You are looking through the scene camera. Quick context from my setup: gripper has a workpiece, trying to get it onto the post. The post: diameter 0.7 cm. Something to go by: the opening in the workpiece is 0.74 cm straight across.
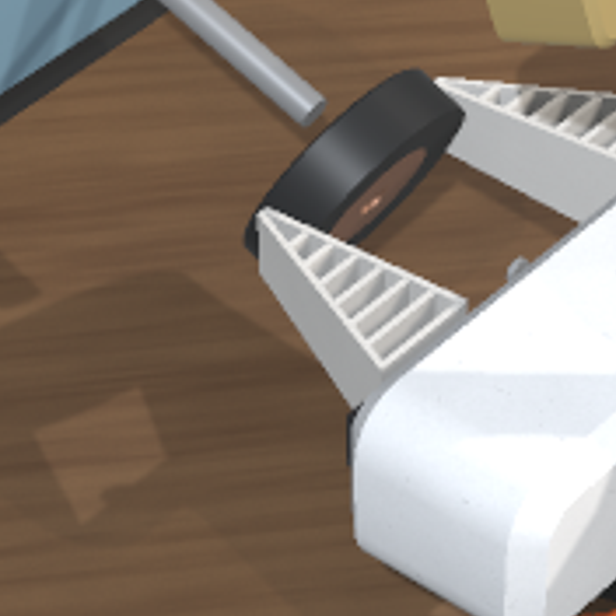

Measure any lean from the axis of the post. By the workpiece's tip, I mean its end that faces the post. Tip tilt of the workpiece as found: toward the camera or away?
As found, the tip is tilted 5° toward the camera.

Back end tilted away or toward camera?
away

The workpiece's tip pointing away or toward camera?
toward

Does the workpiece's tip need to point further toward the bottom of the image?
Yes

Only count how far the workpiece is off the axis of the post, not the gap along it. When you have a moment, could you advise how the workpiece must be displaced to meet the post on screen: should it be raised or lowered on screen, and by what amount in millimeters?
Raised, 4.5 mm
